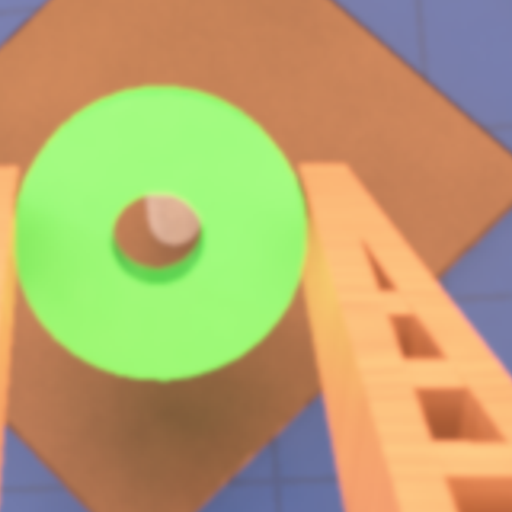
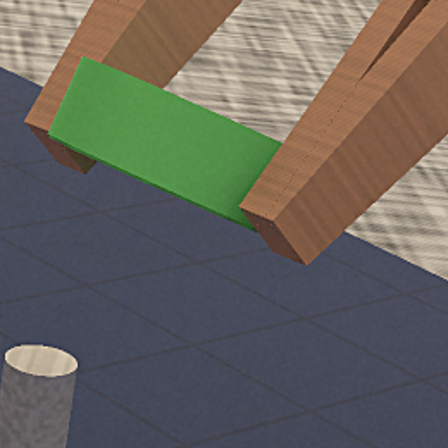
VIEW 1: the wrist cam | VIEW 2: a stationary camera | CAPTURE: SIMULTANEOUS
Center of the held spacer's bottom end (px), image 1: (157, 225)
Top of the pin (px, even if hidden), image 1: (166, 140)
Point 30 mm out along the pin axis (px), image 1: (155, 40)
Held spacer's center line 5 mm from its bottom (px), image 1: (157, 233)
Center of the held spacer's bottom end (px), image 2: (177, 194)
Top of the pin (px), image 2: (41, 360)
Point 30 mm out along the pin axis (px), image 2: (83, 54)
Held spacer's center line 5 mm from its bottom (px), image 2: (198, 146)
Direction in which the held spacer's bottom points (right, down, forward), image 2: [-0.41, 0.91, 0.01]
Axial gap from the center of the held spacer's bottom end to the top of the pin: 15.1 mm
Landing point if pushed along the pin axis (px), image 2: (154, 340)
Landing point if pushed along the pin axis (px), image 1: (162, 258)
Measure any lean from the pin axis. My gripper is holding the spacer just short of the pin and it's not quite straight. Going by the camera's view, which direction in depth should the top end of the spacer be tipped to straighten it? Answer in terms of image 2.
Toward the camera
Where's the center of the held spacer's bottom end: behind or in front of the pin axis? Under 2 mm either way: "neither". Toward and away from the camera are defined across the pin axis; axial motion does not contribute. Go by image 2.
Behind
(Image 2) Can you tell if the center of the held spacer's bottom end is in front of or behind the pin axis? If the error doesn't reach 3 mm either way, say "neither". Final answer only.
Behind
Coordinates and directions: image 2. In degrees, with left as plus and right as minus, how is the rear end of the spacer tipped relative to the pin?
-15.8°
